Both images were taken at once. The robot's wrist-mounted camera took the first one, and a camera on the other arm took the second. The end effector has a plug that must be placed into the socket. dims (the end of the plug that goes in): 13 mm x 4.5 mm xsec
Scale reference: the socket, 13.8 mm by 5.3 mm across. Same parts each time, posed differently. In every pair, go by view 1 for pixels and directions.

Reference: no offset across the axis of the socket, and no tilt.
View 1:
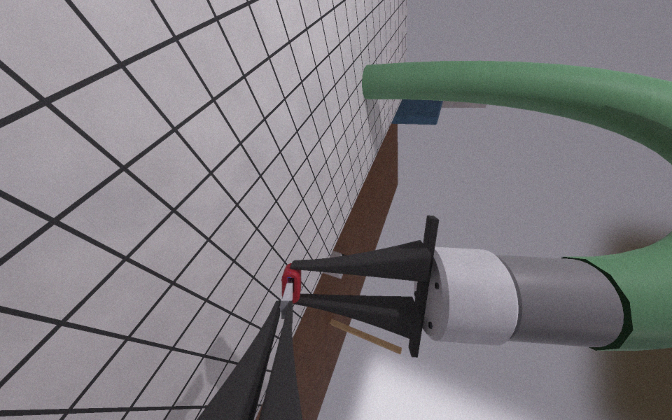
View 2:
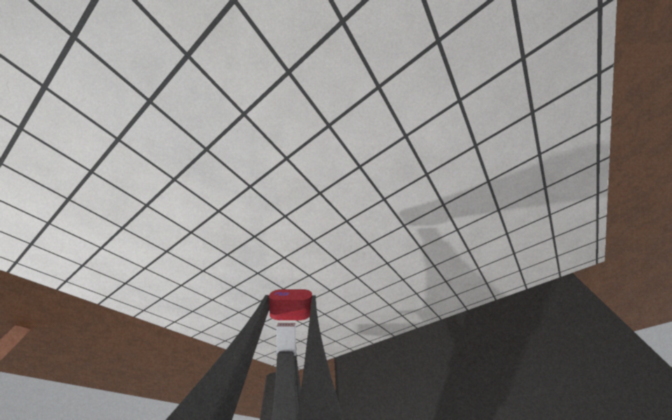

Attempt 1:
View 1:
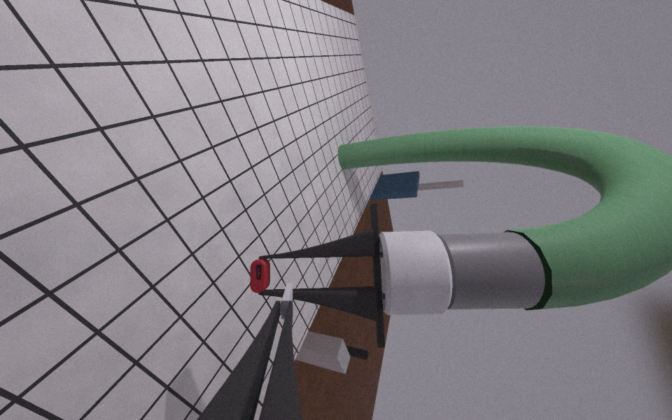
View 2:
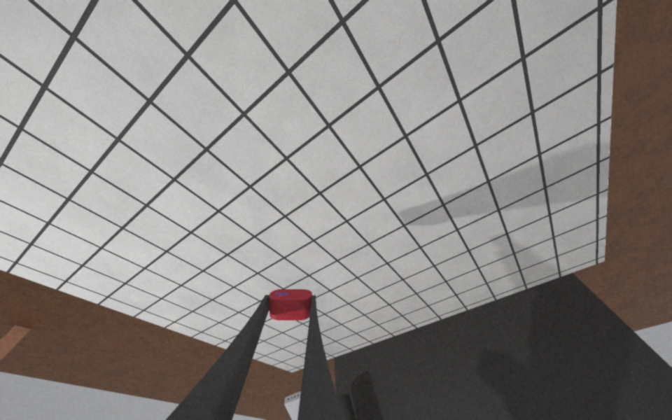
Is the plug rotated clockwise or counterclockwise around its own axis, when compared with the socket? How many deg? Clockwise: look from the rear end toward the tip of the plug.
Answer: 3° clockwise

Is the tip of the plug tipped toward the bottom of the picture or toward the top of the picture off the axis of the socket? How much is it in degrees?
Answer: 22° up
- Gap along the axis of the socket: 30.1 mm

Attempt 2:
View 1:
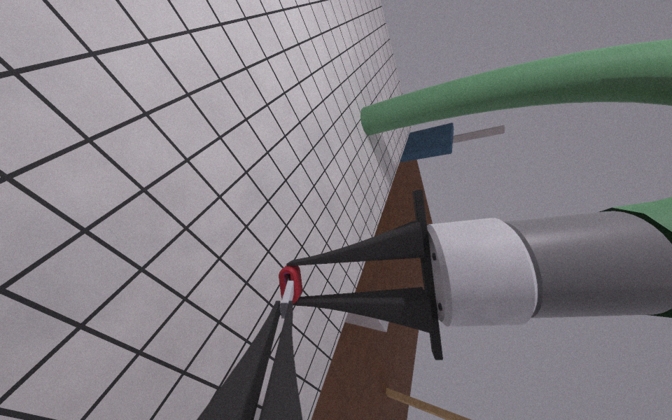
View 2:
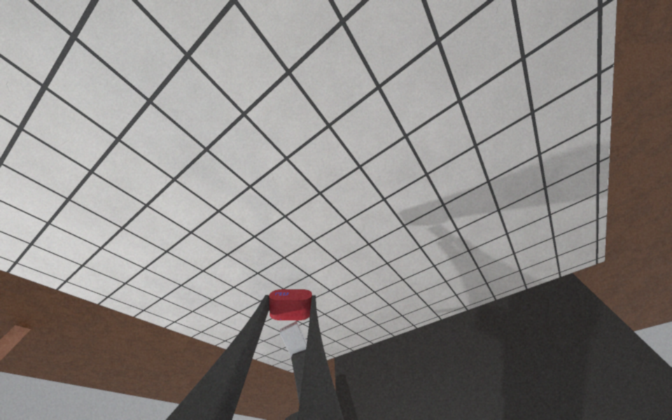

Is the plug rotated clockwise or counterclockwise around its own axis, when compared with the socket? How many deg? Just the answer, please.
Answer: 11° clockwise

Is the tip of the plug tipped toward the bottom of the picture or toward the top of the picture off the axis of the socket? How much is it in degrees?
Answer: 22° up
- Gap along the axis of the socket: 5.6 mm
